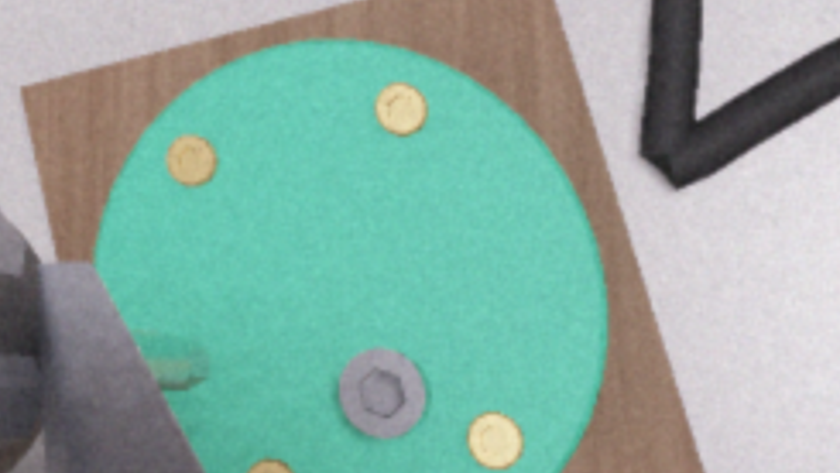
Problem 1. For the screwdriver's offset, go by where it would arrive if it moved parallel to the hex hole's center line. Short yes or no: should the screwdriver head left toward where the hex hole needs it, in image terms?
No
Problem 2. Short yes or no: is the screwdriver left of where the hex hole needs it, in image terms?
Yes
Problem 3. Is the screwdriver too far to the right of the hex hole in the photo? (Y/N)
N
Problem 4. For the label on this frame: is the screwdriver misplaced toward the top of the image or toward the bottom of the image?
Top
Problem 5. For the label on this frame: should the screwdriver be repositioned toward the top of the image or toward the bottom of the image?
Bottom
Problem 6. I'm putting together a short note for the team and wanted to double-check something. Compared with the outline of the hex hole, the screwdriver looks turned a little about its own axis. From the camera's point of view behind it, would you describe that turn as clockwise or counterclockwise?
Clockwise
